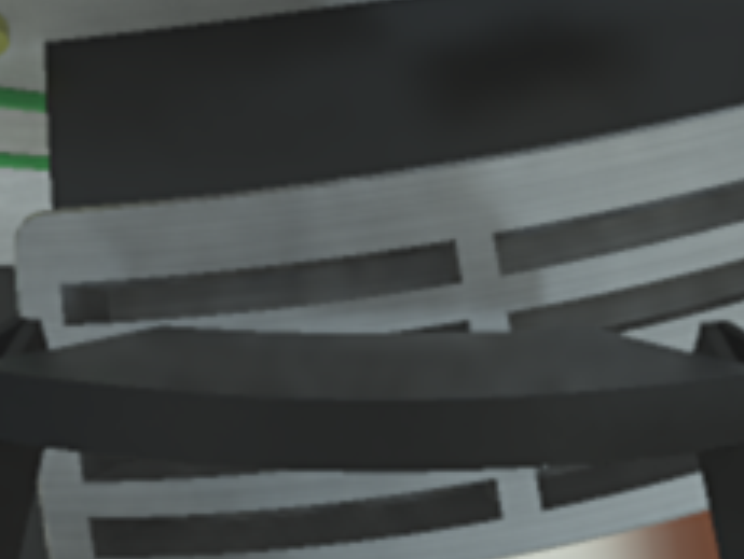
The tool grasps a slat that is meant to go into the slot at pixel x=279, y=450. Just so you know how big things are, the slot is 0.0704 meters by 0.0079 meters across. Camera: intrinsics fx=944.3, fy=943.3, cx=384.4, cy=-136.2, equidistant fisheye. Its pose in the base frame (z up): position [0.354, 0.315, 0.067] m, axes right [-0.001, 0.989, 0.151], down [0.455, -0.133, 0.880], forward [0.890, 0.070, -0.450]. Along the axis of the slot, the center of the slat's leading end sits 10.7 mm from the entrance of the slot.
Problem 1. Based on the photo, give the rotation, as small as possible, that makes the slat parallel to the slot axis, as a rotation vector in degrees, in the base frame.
[0, -3, -1]

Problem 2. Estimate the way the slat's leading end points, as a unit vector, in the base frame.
[1.00, 0.01, -0.05]

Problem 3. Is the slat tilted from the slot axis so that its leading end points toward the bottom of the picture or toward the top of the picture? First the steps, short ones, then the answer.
Leading end at (375, 352)
50 mm back along its center line: (369, 394)
If it were straight, that would be at (371, 372)
The difference has a component of 21.7 px toward the bottom of the picture
At about 8.89 px/mm, that's 21.7 / 8.89 = 2.4 mm
Its tail end leans asin(2.4 / 50) = 3° that way, so its leading end points toward the top of the picture
So: up

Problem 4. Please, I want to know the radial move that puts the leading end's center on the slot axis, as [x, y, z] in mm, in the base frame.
[0.0, -18.8, 15.6]

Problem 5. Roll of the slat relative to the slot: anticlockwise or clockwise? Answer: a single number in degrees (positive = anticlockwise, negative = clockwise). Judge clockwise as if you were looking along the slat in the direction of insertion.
-9

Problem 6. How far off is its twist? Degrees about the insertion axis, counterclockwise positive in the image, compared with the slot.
-9

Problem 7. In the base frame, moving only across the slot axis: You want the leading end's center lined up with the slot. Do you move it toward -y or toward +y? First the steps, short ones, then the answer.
Move to the right ≈ -16.2 mm, along [0.00, 0.99, 0.15]
Move toward the bottom of the picture ≈ 18.3 mm, along [0.00, -0.15, 0.99]
y: -16.2 × 0.99 + 18.3 × -0.15 = -18.8 mm
So: -y

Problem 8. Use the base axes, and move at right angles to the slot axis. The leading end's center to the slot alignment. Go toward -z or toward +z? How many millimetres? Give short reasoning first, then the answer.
Move to the right ≈ -16.2 mm, along [0.00, 0.99, 0.15]
Move toward the bottom of the picture ≈ 18.3 mm, along [0.00, -0.15, 0.99]
z: -16.2 × 0.15 + 18.3 × 0.99 = 15.7 mm
So: 15.7 mm +z

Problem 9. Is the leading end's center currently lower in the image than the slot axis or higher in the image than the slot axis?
higher

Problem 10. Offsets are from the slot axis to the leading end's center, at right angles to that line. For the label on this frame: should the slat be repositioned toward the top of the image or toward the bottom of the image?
Bottom

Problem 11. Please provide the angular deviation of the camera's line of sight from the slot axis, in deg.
11

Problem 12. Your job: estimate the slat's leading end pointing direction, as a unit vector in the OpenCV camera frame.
[0.00, 0.41, 0.91]

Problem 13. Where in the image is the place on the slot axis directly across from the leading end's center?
(271, 459)

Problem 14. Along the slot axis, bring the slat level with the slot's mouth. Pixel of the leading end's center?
(376, 349)
